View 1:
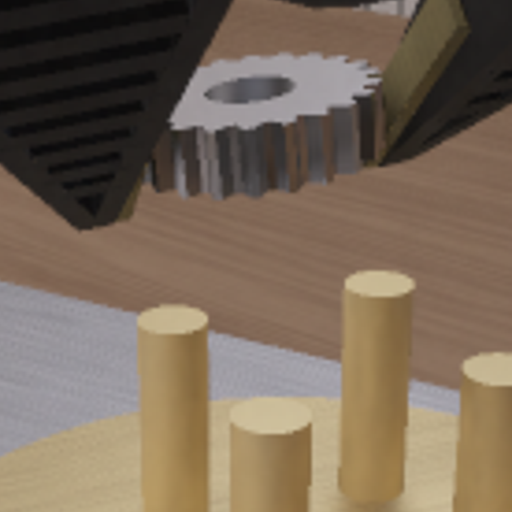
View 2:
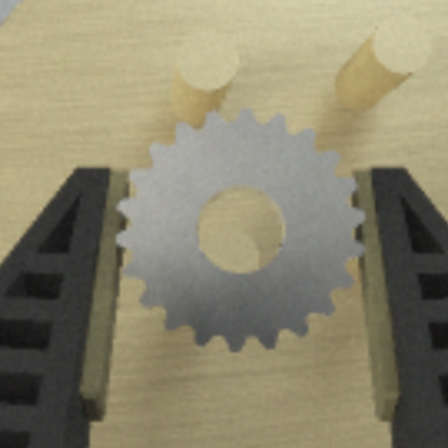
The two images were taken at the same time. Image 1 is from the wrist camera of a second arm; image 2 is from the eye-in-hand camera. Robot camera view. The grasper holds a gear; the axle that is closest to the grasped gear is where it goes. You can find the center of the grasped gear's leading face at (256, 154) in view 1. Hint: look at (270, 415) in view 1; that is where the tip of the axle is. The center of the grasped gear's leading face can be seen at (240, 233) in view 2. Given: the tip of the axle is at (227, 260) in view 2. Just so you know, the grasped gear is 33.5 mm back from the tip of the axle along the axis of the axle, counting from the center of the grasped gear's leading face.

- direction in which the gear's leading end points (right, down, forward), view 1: [0.14, 0.89, 0.43]
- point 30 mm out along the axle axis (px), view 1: (272, 188)
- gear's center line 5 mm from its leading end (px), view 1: (252, 113)
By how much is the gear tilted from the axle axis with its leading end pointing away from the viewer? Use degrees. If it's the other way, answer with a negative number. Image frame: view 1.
1
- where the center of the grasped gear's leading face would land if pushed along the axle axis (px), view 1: (255, 407)
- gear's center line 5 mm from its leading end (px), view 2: (240, 230)
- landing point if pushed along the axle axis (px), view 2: (220, 244)
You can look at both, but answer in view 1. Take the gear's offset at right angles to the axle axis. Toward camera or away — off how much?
2.1 mm away from the camera.
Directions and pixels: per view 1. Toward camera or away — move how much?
2.1 mm toward the camera.
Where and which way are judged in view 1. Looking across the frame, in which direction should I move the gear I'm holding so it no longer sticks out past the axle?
To the right.
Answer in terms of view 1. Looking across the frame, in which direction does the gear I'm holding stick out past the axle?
To the left.
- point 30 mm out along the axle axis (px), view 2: (246, 254)
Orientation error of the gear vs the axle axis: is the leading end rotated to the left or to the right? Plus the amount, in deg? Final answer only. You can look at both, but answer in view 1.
5° right
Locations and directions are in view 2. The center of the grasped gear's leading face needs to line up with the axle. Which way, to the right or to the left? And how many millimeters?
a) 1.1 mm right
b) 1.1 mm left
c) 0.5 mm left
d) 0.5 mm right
a
